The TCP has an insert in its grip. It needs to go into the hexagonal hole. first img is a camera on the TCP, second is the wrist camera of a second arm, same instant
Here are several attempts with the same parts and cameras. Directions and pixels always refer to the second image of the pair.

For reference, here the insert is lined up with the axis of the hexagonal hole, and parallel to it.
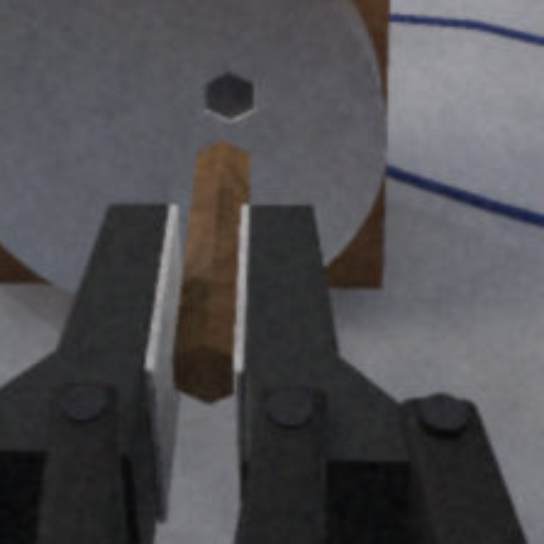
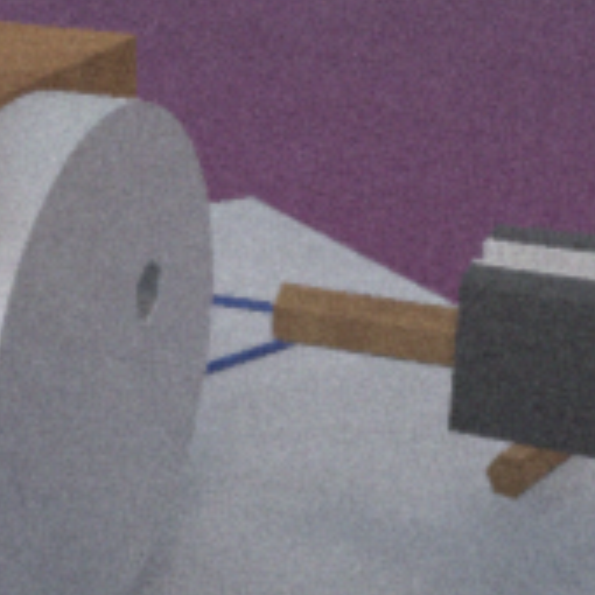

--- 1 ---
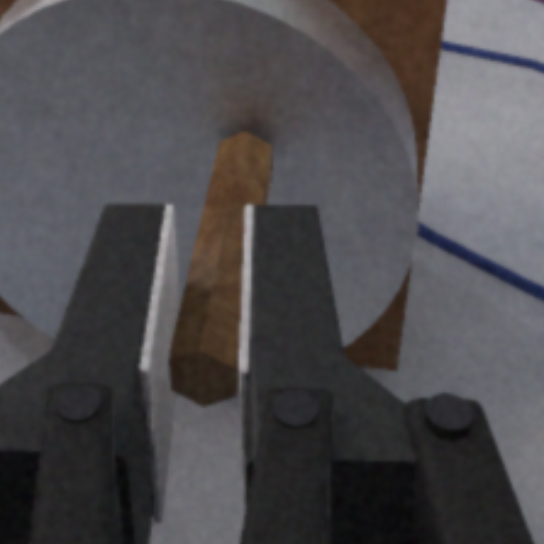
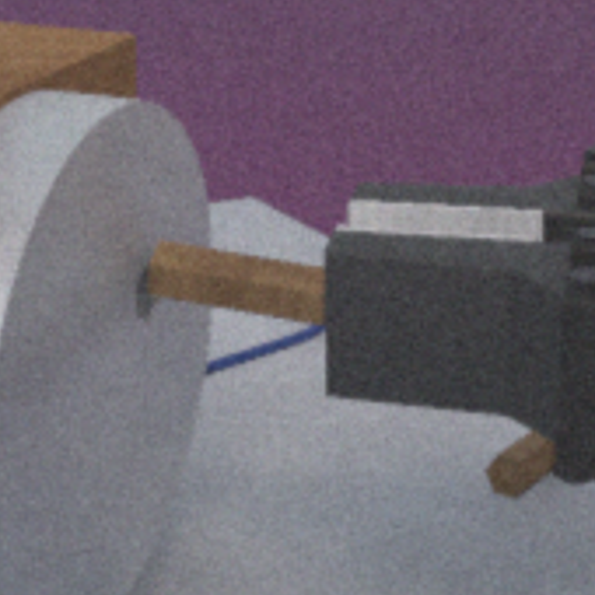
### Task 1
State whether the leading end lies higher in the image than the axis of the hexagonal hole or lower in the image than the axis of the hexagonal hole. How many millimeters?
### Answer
3.8 mm higher
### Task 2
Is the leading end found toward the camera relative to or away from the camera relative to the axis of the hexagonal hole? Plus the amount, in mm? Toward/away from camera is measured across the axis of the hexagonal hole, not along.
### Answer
1.4 mm toward
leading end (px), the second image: (159, 268)
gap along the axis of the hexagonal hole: 1.7 mm
